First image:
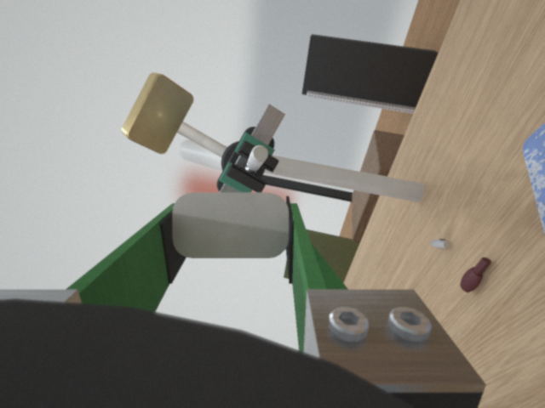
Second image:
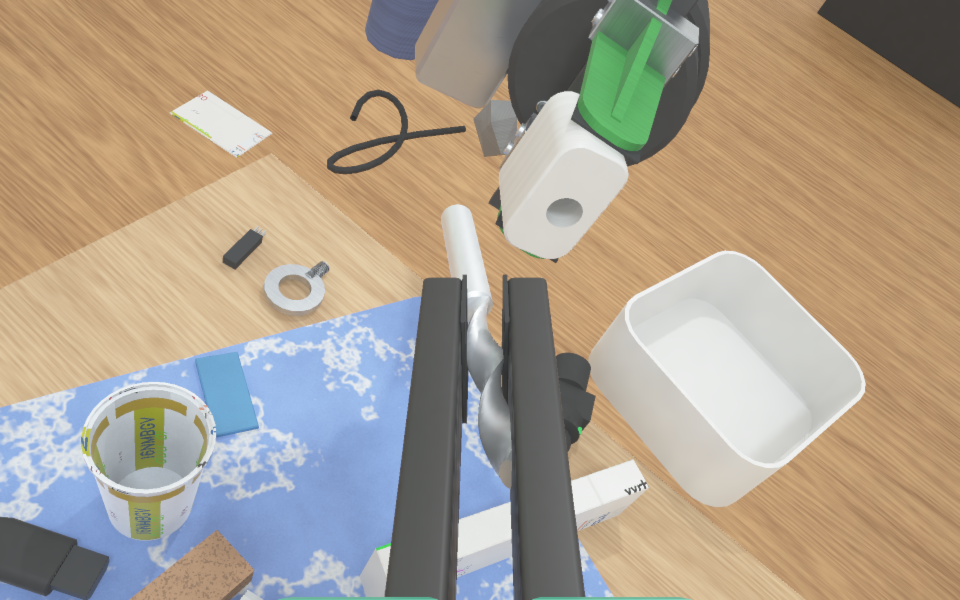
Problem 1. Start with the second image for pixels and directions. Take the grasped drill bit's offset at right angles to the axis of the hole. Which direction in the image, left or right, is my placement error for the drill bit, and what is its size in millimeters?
Left, 26.3 mm
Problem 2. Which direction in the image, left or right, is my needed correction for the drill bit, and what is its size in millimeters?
Right, 26.3 mm
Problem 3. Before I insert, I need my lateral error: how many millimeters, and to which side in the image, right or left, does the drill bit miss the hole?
26.3 mm, left
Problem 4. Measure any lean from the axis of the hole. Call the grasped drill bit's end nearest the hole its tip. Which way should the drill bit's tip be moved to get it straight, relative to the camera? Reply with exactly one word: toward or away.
toward
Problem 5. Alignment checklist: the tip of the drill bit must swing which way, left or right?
right
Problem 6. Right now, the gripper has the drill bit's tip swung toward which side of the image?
Left
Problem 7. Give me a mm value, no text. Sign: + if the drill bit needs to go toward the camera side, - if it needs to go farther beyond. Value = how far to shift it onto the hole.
-12.4
